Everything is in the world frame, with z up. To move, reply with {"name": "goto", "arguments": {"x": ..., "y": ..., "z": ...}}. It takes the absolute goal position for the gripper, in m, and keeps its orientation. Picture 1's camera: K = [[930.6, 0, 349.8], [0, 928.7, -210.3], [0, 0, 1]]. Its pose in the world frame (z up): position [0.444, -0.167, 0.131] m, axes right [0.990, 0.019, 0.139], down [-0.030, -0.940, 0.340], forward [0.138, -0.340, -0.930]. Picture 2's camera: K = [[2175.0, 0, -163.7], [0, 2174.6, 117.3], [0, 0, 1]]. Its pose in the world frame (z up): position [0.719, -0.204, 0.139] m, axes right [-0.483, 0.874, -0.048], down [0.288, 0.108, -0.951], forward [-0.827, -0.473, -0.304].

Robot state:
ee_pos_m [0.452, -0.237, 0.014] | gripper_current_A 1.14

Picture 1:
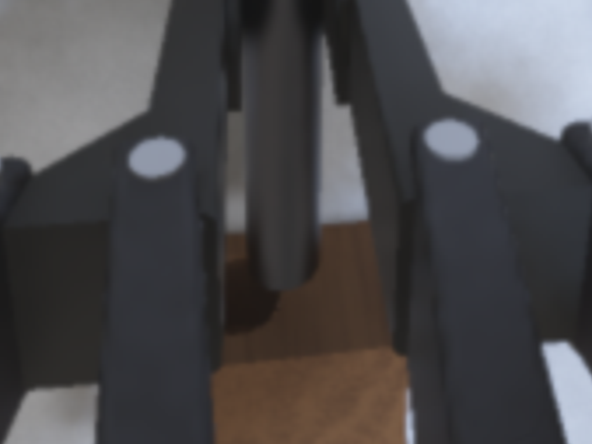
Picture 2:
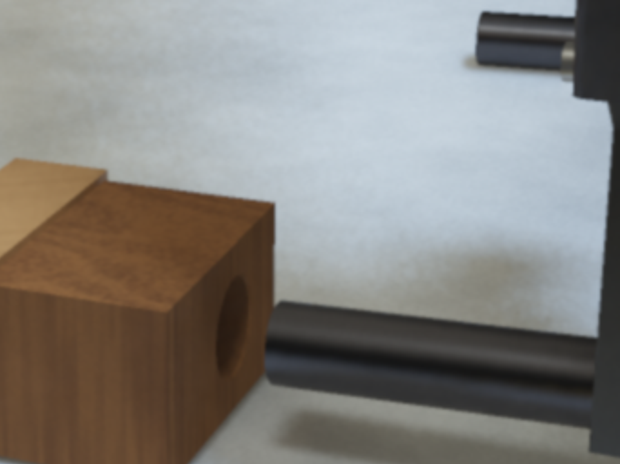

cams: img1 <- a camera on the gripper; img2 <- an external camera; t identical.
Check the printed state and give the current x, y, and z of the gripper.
[0.452, -0.237, 0.014]

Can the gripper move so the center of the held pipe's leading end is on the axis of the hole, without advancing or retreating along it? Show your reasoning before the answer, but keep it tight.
Now at [0.452, -0.237, 0.014]
Move by [-0.008, 0.000, -0.002]
x: 0.452 - 0.008 = 0.444
y: -0.237 + 0.000 = -0.237
z: 0.014 - 0.002 = 0.012
So: {"name": "goto", "arguments": {"x": 0.444, "y": -0.237, "z": 0.012}}
